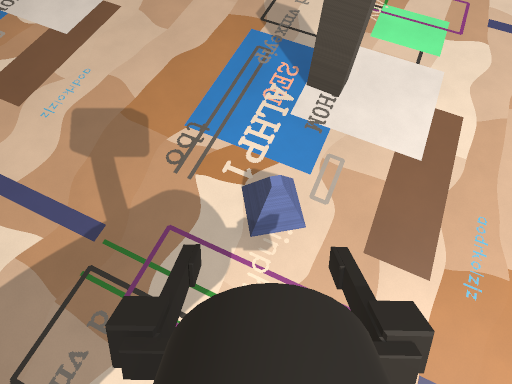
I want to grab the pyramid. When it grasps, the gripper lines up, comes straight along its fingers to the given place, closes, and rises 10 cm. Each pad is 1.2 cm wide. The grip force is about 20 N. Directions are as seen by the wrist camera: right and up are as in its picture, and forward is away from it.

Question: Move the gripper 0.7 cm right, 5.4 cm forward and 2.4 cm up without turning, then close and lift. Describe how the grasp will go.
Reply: The fingers miss it, and close on air.

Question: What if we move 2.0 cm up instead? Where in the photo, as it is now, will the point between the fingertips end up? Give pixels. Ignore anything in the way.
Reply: (265, 214)

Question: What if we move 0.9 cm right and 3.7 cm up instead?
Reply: (284, 178)
